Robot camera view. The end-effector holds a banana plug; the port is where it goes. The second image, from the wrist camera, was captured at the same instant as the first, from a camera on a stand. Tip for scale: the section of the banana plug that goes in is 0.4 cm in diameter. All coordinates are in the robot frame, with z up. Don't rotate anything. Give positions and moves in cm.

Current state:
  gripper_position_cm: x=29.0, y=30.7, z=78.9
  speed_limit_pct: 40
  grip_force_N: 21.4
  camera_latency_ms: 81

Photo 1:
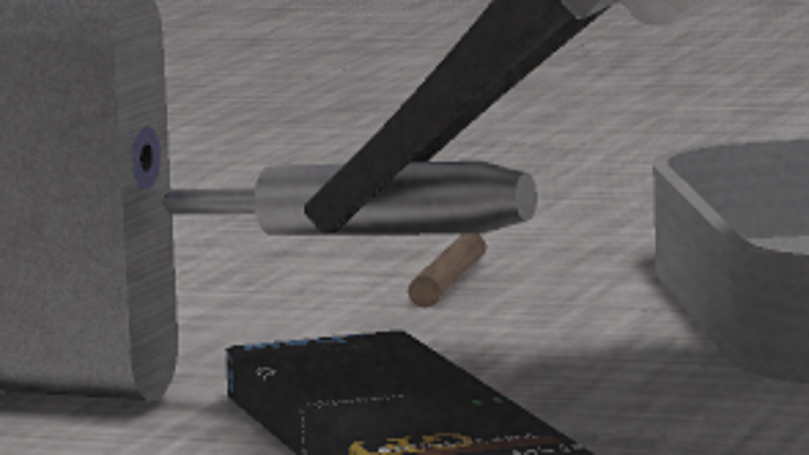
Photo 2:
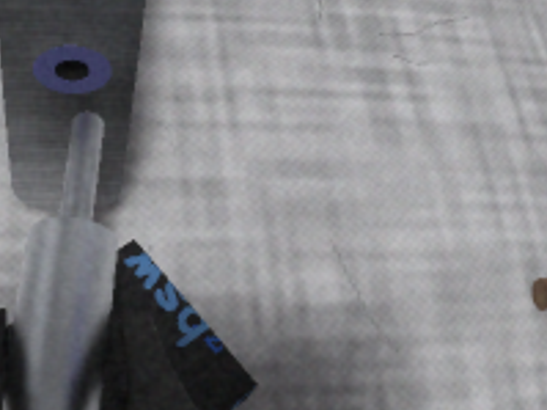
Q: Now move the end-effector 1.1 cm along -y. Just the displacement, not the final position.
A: x=0.0, y=-1.1, z=0.0
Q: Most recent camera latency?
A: 81 ms
